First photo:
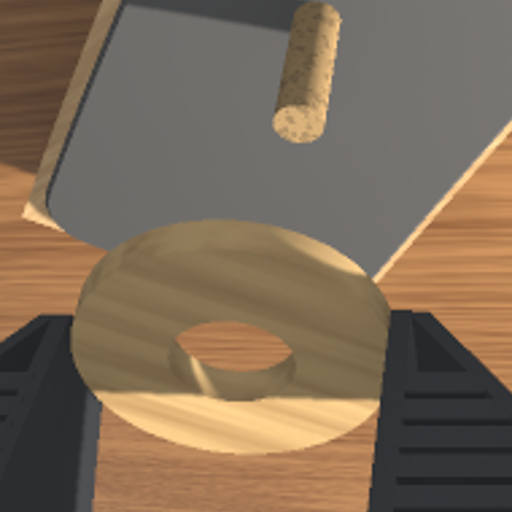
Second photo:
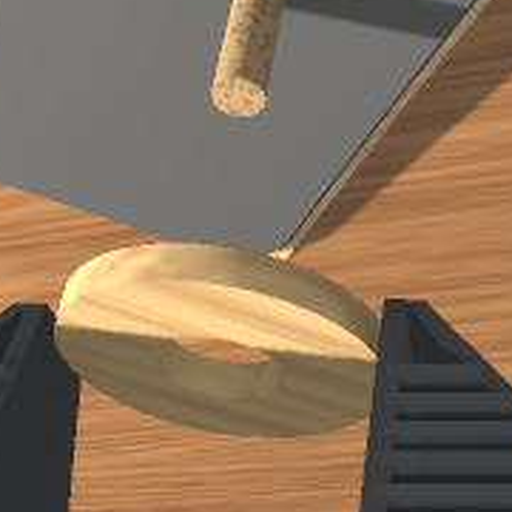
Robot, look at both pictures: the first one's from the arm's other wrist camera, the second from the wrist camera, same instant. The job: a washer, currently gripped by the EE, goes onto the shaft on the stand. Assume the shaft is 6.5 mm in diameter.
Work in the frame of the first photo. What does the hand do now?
Swing the washer's tail end 2° to the left and 6° away from the viewer, pivoting on its leading end. Shift the washer 3.2 mm to the right. Then guide it straight on.
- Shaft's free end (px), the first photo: (298, 124)
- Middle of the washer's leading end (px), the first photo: (235, 332)
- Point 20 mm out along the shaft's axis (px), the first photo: (278, 247)
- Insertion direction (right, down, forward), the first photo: [0.02, -0.83, 0.56]
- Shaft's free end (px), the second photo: (238, 97)
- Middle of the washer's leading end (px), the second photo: (226, 332)
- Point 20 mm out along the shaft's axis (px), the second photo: (212, 229)
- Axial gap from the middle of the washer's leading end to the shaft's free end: 32.5 mm
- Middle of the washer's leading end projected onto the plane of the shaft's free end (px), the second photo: (264, 104)
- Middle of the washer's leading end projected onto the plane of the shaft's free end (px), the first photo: (273, 118)
